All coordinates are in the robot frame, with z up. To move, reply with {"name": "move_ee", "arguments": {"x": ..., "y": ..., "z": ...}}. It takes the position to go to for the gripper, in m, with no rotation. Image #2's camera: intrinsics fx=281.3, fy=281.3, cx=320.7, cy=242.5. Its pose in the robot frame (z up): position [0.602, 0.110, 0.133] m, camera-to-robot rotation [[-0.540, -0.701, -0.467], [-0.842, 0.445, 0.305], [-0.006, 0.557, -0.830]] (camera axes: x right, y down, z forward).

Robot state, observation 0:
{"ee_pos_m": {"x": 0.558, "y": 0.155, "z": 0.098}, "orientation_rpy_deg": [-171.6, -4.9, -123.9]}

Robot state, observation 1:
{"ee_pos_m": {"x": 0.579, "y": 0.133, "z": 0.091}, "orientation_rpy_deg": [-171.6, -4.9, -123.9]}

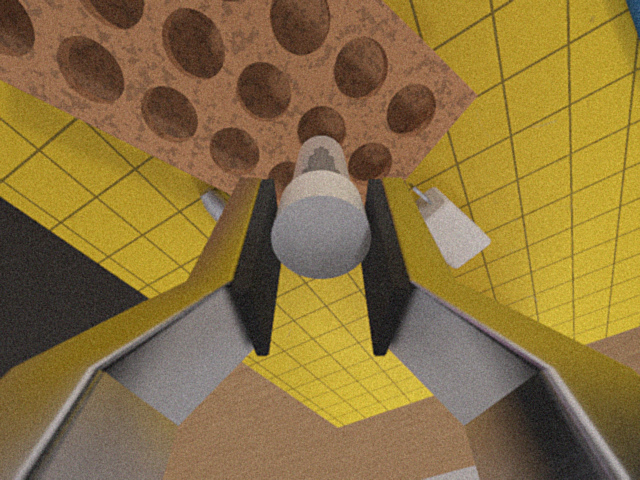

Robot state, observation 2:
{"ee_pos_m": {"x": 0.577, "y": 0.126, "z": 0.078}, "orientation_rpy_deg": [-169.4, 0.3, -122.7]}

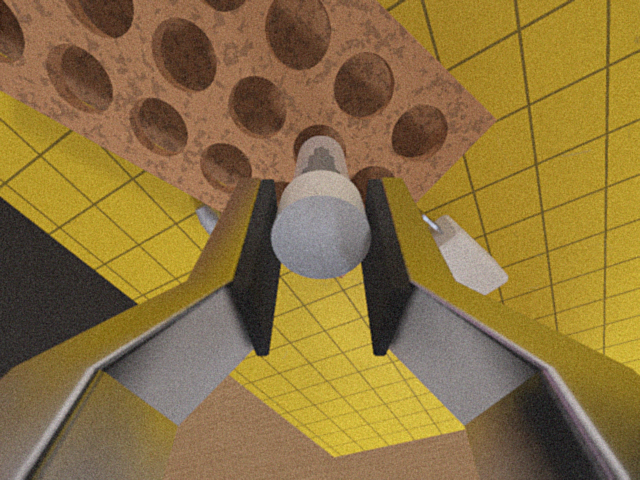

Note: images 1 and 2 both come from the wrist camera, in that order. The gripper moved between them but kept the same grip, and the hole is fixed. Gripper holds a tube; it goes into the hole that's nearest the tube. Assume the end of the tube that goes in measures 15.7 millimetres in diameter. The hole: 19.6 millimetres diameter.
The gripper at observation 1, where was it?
{"x": 0.579, "y": 0.133, "z": 0.091}
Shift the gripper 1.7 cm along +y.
{"name": "move_ee", "arguments": {"x": 0.577, "y": 0.143, "z": 0.078}}
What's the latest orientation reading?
[-169.4, 0.3, -122.7]
